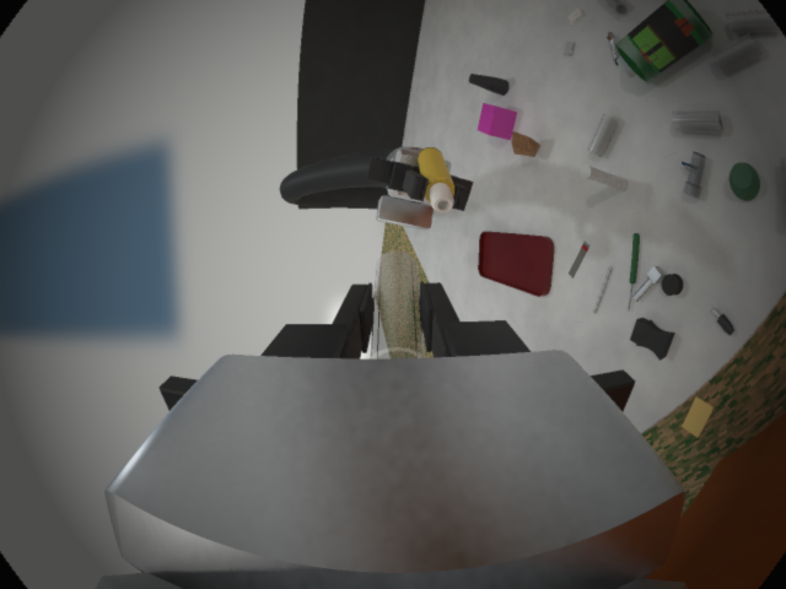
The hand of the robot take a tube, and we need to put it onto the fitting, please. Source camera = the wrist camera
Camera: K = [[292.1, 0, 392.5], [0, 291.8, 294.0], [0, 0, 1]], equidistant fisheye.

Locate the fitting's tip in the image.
(443,205)
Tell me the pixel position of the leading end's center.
(396,266)
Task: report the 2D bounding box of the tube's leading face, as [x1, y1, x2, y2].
[375, 250, 417, 280]
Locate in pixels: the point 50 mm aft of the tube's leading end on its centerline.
(397,352)
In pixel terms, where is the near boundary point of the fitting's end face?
(442,197)
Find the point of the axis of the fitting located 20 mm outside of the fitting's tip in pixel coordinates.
(447,222)
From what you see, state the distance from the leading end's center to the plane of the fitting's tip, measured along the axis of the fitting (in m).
0.0594 m
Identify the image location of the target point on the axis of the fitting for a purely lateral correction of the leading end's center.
(458,266)
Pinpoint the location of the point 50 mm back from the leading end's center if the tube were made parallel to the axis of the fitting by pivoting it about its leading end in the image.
(397,352)
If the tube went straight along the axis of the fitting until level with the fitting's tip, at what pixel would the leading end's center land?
(395,205)
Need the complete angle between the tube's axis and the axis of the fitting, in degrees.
0°
